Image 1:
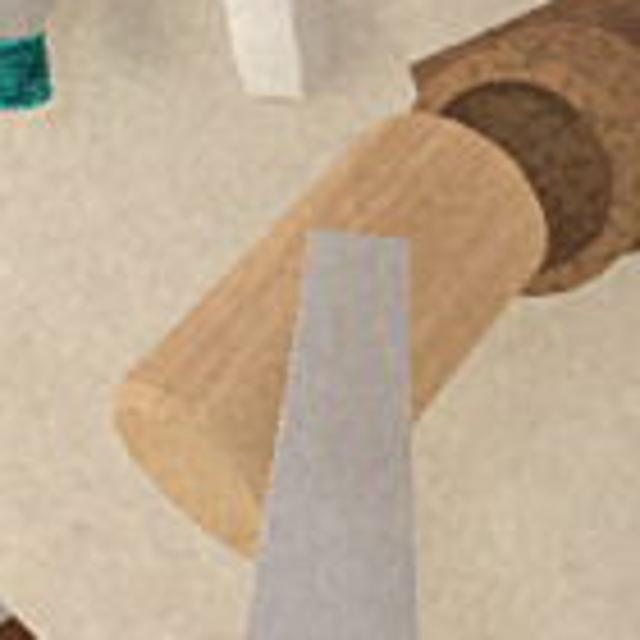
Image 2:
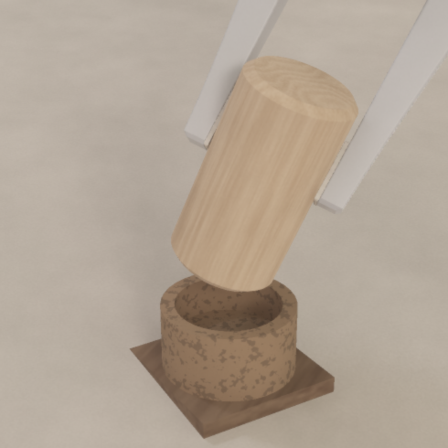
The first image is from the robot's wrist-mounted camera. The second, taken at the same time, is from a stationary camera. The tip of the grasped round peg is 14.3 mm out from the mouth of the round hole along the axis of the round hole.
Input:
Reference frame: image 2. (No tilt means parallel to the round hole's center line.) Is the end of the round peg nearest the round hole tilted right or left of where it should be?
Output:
left
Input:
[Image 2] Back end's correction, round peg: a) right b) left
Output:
b
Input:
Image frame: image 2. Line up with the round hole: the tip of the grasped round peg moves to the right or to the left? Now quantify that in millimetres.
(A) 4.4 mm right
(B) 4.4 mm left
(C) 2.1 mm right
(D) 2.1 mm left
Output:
C
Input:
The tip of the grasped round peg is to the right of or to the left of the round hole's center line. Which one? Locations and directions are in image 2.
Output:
Left
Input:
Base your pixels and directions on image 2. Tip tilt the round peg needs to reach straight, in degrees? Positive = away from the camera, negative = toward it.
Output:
-5°
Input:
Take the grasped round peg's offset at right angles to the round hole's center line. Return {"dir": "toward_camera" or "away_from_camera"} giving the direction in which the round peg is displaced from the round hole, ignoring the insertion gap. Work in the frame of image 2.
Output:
{"dir": "toward_camera"}
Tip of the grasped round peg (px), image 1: (456, 193)
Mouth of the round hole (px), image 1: (511, 179)
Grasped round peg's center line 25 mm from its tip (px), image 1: (350, 313)
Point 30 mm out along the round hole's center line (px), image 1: (413, 253)
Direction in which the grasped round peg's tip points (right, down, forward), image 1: [0.62, -0.64, 0.45]
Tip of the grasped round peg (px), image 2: (220, 261)
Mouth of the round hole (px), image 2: (228, 302)
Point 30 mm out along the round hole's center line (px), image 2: (228, 204)
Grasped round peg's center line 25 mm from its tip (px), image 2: (255, 184)
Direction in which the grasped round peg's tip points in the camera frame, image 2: [-0.28, 0.78, 0.55]
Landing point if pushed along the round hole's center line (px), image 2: (220, 306)
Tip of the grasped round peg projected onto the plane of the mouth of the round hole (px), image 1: (499, 161)
